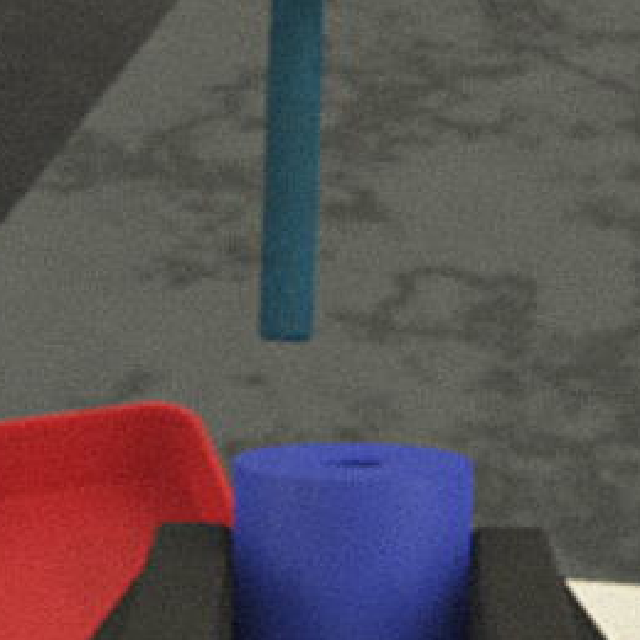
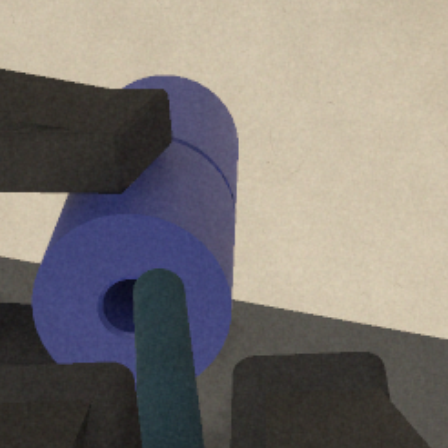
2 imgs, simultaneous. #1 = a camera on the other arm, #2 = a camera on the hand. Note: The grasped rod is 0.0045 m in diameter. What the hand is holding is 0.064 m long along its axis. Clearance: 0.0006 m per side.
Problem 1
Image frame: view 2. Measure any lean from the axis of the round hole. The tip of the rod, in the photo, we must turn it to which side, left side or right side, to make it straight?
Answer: right
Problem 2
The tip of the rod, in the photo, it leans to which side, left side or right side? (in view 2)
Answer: left
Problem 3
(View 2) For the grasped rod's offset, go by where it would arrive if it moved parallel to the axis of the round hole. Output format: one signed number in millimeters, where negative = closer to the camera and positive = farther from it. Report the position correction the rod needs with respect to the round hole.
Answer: 6
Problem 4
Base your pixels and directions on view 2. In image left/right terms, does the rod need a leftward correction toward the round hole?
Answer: Yes
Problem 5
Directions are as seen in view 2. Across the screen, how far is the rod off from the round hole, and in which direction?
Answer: 2 mm to the right
